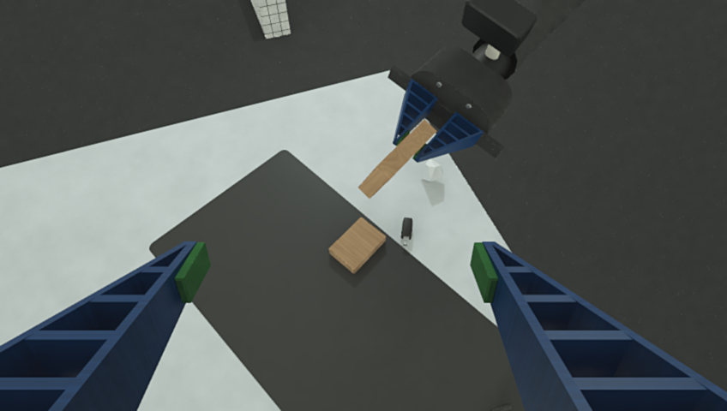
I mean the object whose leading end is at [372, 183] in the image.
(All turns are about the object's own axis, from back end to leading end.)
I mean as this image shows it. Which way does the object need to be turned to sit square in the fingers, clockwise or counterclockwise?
counterclockwise
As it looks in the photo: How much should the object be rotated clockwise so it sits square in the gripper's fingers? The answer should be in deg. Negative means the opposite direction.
-9.9
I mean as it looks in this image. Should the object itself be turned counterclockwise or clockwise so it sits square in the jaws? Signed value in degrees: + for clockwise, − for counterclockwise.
-9.9
